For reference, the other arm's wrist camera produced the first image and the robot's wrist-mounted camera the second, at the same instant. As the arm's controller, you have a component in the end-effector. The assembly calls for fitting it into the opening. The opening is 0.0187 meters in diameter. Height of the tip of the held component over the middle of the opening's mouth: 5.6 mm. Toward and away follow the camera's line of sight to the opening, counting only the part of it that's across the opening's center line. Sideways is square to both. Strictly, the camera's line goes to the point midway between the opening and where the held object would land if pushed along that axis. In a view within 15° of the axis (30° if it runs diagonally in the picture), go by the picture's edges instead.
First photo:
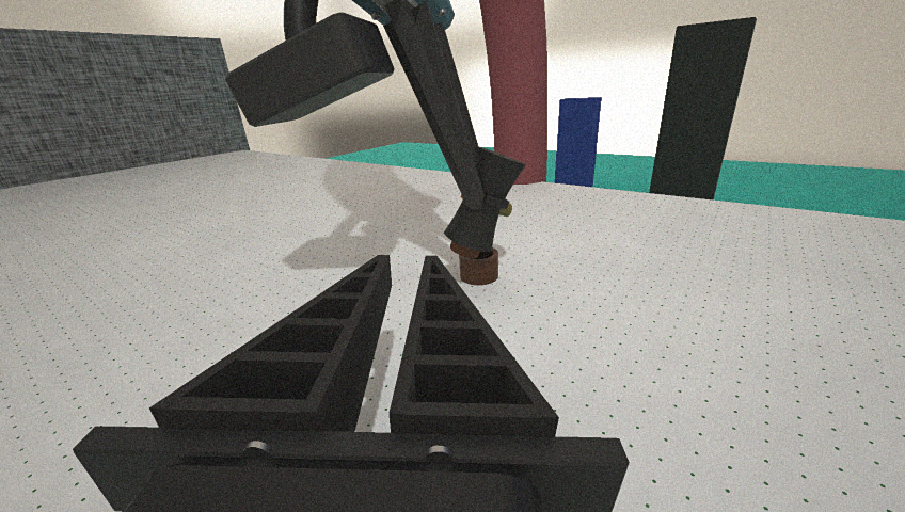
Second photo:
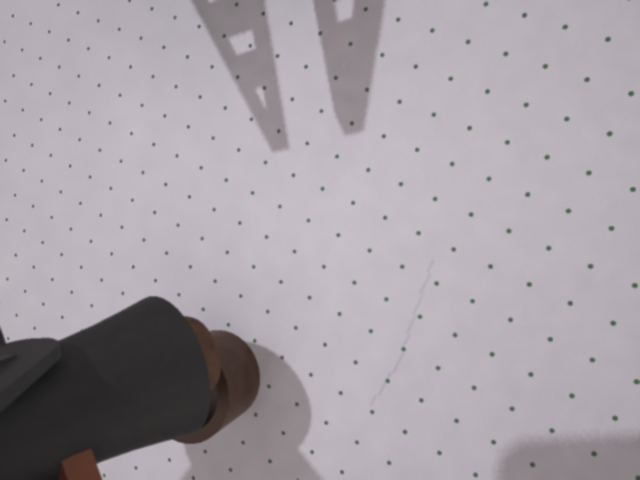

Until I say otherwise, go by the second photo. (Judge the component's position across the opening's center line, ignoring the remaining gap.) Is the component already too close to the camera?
Yes
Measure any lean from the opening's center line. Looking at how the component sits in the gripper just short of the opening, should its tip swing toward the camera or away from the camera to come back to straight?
Its tip should swing 23° away from the camera.
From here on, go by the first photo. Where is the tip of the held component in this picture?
(463,252)
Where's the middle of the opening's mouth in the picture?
(478,253)
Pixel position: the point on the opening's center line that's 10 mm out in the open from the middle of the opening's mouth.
(478,238)
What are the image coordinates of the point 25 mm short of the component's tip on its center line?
(478,213)
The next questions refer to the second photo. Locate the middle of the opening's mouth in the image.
(184,392)
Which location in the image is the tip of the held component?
(196,353)
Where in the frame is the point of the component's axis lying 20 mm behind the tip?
(108,388)
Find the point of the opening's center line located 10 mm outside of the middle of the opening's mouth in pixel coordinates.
(156,407)
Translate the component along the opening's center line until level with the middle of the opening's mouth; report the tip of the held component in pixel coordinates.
(210,347)
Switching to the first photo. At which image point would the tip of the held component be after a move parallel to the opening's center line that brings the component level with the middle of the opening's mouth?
(464,260)
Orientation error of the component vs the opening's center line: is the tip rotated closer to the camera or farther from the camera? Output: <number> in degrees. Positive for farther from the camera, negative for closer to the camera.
-5
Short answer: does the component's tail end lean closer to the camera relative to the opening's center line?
No
